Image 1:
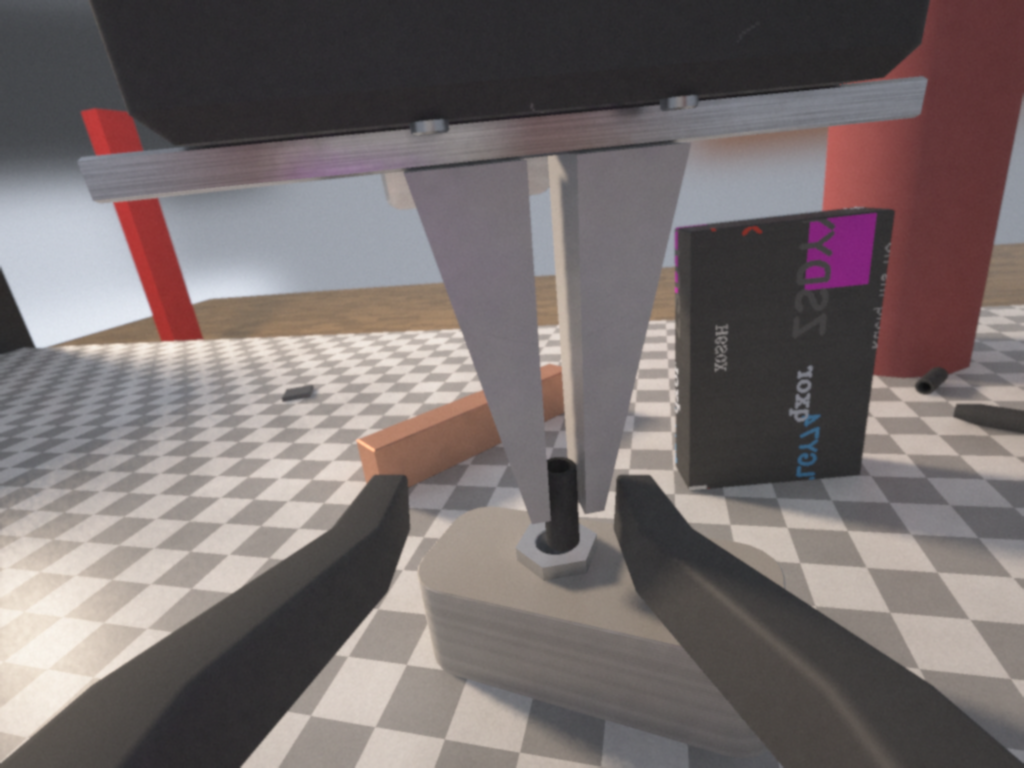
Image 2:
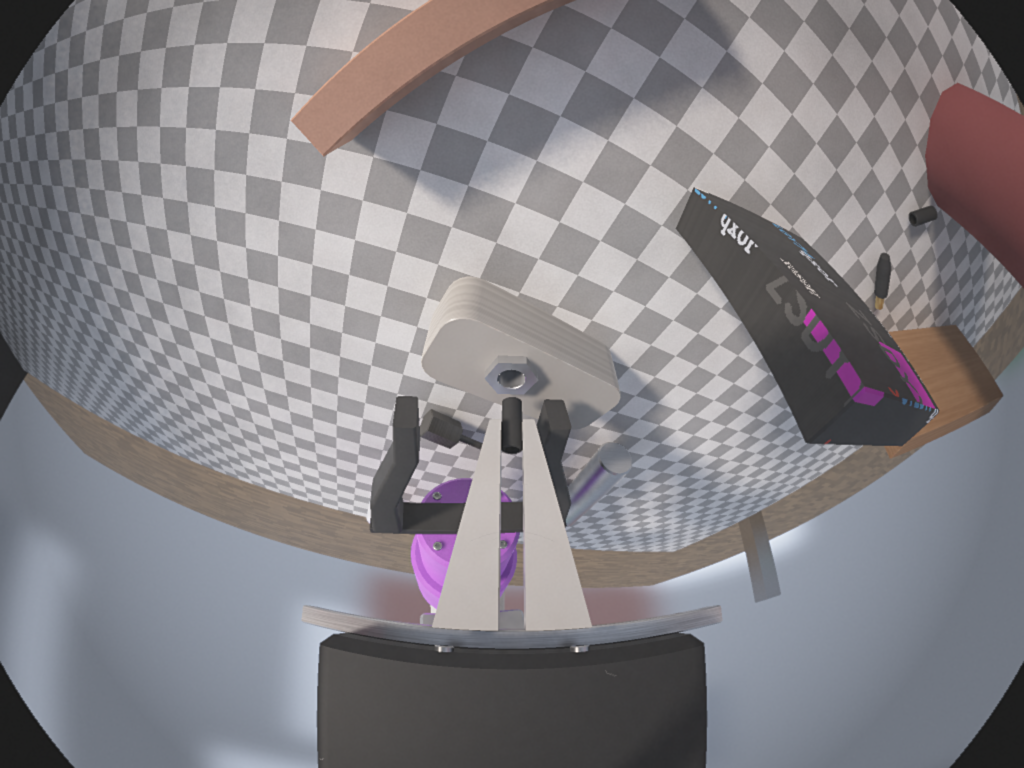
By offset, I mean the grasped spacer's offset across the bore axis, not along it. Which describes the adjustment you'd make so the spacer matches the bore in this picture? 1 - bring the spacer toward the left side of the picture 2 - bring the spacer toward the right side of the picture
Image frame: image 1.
1
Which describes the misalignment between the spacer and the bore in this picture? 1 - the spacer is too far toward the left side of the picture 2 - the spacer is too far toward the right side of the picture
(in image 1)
2
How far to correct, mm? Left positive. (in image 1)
1.5 mm
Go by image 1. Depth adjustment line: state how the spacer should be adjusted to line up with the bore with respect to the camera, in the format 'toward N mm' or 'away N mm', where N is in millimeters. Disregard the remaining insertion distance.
away 6.7 mm
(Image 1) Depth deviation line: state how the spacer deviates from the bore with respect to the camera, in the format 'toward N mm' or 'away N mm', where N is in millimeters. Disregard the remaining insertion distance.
toward 6.7 mm
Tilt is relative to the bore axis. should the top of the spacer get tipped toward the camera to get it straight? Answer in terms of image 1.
no
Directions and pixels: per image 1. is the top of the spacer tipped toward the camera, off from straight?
yes
